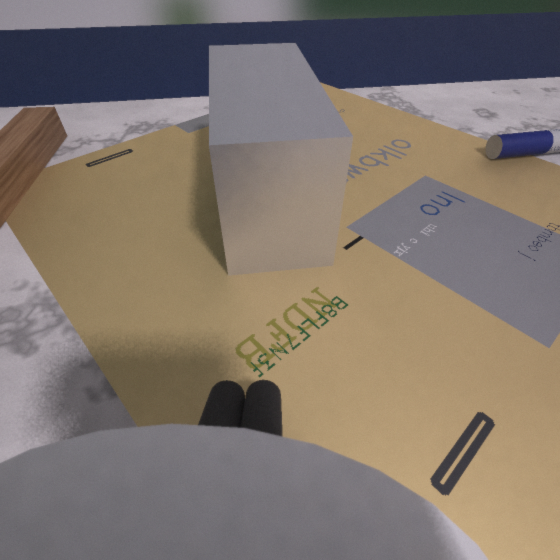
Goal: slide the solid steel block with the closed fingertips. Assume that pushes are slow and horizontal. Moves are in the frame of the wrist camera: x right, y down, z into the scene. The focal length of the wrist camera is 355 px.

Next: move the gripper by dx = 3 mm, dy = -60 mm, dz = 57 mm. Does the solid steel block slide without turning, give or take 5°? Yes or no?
Yes
